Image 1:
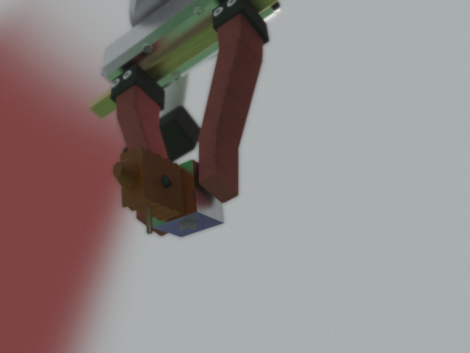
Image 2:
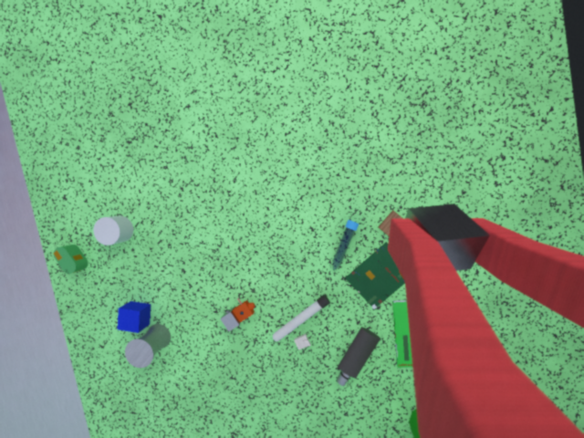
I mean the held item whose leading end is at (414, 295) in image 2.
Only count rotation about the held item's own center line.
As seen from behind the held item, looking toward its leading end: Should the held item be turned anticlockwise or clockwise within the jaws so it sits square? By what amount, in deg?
8.9° clockwise

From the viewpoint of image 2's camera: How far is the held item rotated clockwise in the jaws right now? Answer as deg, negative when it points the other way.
-8.9

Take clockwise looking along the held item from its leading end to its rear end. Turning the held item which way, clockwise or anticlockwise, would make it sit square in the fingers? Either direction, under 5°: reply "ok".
Anticlockwise

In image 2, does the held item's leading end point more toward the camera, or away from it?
Away
